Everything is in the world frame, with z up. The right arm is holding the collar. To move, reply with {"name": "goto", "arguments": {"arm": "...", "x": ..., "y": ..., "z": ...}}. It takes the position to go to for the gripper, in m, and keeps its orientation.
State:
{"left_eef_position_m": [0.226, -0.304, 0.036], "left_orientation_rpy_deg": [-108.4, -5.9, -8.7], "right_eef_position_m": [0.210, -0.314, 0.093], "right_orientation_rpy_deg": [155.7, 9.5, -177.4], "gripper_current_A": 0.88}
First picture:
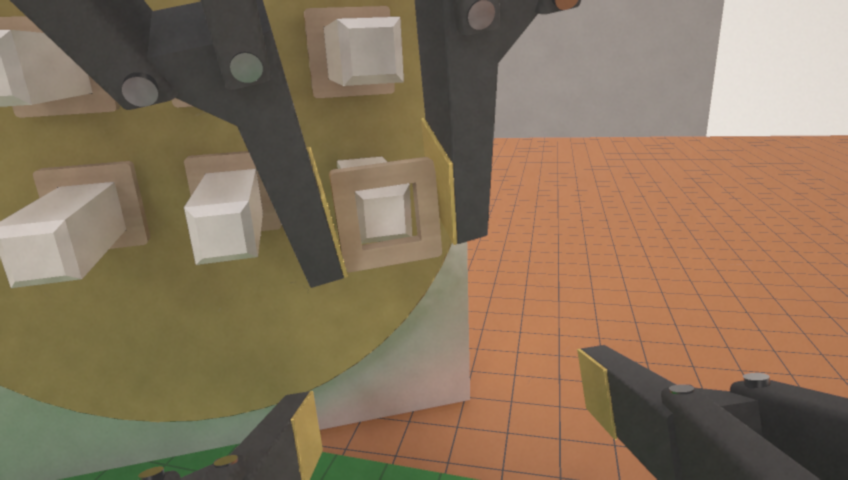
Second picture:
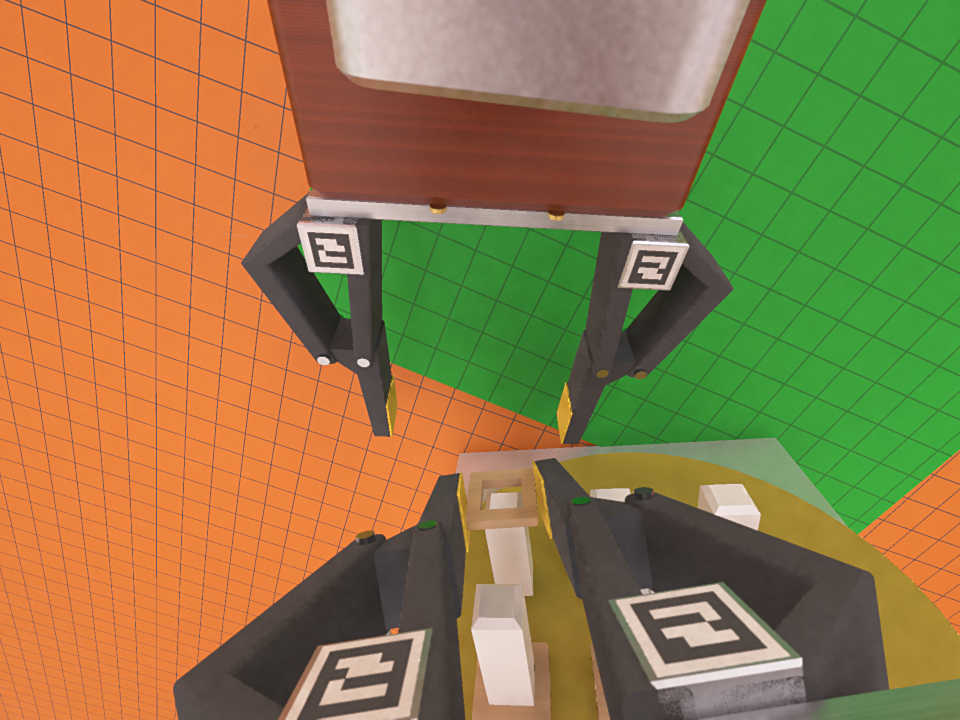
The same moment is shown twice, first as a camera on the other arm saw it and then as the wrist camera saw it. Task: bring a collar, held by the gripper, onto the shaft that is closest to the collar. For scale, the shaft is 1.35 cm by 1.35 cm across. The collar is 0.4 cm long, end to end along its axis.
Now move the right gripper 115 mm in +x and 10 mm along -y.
{"name": "goto", "arguments": {"arm": "right", "x": 0.325, "y": -0.324, "z": 0.093}}
